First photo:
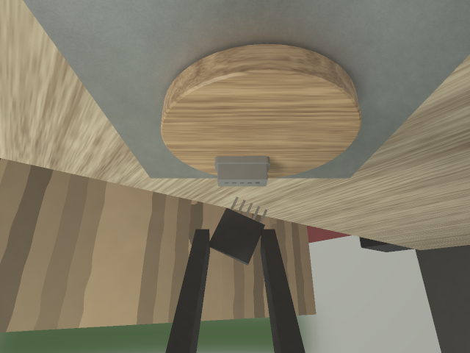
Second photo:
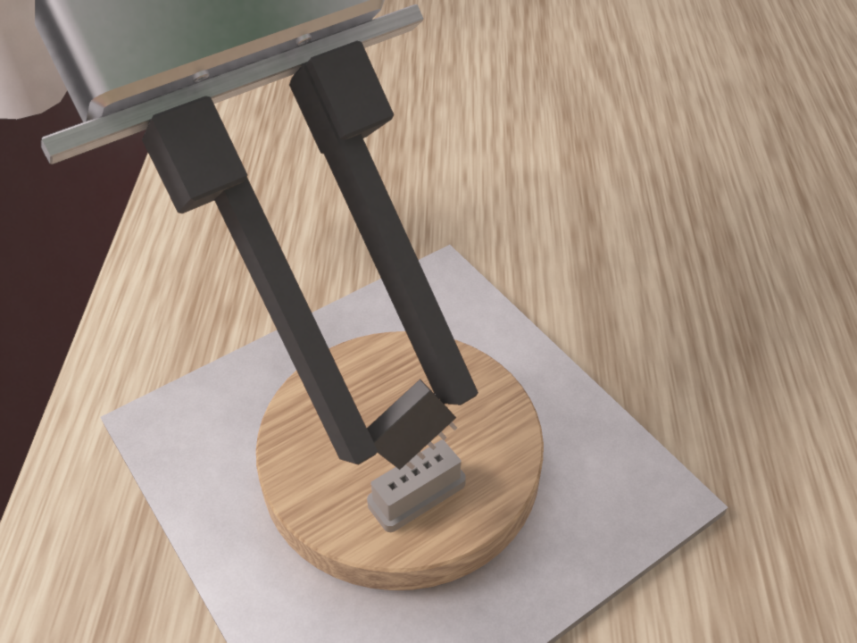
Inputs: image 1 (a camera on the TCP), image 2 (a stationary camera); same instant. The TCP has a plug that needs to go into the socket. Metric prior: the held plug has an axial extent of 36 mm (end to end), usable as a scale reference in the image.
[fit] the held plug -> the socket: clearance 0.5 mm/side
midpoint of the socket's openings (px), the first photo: (242, 183)
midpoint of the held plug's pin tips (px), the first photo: (251, 203)
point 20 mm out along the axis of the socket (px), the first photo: (242, 212)
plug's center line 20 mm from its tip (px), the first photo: (238, 231)
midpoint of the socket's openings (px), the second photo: (416, 471)
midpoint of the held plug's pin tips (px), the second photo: (433, 447)
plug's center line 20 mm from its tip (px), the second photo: (412, 428)
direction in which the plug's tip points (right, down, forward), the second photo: [0.35, 0.43, 0.83]
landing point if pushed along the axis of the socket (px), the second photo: (433, 467)
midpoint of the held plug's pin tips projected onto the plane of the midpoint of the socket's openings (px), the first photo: (251, 184)

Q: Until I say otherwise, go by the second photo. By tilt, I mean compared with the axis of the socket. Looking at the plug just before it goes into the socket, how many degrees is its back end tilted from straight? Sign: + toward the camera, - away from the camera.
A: +14°

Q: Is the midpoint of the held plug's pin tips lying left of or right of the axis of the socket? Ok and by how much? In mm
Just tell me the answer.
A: 6 mm right

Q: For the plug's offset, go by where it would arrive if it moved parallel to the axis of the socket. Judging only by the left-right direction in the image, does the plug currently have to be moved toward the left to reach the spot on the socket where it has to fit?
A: Yes

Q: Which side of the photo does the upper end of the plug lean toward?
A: The left.

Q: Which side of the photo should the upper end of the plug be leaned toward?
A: The right.

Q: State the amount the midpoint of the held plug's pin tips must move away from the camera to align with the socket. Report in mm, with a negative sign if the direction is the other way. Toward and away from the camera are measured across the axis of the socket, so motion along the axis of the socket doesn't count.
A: -1

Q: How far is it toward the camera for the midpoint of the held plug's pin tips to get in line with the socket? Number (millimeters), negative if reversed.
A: +1

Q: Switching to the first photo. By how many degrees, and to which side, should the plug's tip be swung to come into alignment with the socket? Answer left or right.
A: 25 degrees, left

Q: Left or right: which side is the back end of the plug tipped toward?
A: Left

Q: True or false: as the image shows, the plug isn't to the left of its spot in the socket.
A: True
